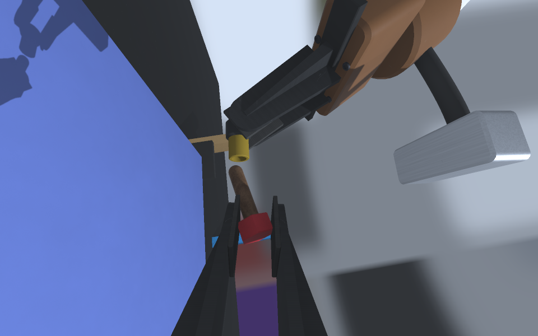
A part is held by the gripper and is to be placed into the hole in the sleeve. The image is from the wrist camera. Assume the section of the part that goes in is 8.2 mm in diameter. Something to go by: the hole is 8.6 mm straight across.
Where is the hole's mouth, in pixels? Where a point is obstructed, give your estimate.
[239, 158]

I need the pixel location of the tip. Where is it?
[233, 166]

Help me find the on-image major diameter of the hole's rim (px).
15

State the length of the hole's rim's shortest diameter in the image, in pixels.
5

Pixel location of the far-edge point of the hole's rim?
[239, 161]

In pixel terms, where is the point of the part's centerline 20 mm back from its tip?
[244, 196]

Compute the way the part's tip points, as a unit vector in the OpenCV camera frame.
[-0.37, -0.81, 0.45]

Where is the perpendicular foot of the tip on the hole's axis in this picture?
[239, 166]

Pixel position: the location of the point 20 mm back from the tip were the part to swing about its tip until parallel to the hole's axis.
[234, 201]

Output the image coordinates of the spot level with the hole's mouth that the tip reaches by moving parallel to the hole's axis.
[233, 159]

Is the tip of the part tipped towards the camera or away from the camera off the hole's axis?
Away

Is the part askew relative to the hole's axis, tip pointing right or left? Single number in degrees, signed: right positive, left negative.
-15

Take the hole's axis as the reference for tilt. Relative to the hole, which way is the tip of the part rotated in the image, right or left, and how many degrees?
Left, 15 degrees
